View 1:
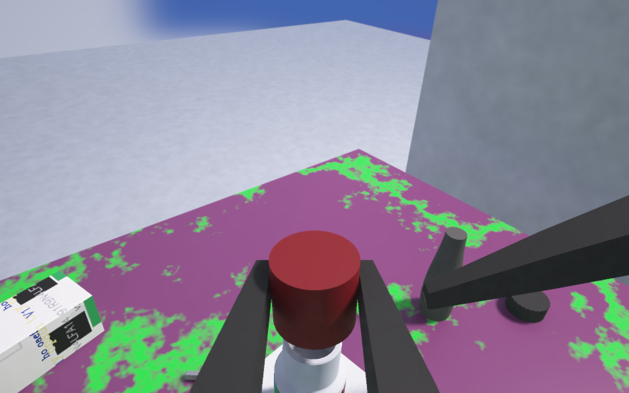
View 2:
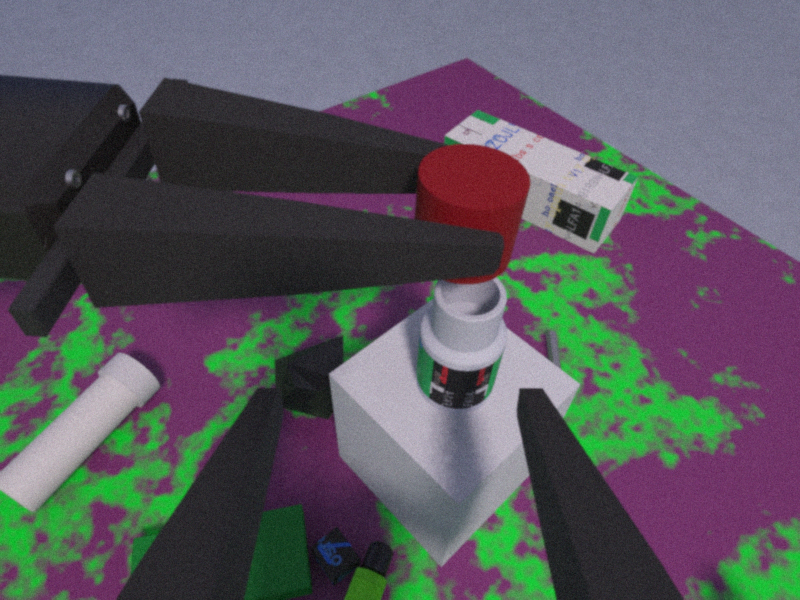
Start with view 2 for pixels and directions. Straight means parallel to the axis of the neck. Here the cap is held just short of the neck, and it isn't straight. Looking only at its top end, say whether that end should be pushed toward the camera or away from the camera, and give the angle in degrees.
Toward the camera, 3°
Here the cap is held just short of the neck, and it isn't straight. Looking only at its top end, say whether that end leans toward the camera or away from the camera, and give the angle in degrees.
Away from the camera, 3°
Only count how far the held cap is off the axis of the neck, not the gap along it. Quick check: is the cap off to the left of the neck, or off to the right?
It's off to the left.
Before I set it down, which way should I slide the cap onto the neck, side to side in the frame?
Right
